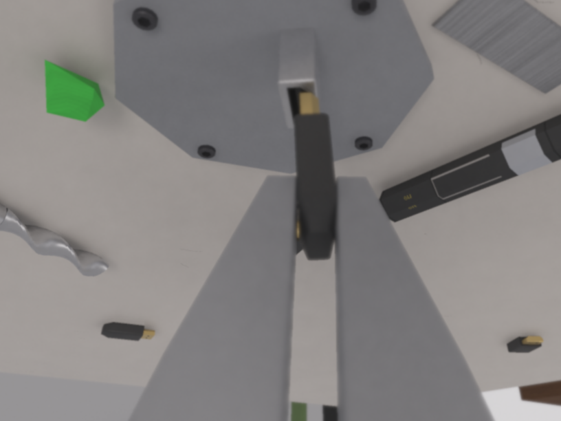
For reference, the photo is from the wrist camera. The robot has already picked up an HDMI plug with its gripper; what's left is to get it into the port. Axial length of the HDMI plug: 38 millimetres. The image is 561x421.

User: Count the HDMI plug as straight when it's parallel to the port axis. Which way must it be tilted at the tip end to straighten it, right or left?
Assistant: right
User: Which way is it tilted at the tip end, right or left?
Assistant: left
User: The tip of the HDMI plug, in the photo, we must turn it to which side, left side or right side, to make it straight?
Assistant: right
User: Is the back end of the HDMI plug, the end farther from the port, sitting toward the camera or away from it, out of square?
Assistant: Toward the camera
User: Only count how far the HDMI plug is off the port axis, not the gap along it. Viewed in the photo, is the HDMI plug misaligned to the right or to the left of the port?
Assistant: Right
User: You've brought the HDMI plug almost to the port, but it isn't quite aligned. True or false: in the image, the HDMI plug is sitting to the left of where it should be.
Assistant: False
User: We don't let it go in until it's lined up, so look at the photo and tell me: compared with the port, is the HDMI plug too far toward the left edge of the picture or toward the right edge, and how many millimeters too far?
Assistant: Toward the right edge, 2 mm
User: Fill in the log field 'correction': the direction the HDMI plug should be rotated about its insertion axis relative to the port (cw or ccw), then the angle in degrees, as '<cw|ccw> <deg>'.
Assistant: ccw 5
